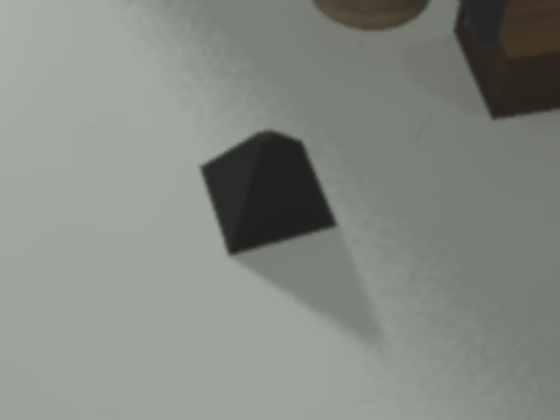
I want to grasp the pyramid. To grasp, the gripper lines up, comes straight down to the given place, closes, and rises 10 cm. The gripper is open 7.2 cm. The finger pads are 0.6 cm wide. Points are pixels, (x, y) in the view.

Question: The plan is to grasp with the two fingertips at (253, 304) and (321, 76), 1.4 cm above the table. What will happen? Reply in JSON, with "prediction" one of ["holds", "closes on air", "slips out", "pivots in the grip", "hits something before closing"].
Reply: {"prediction": "slips out"}
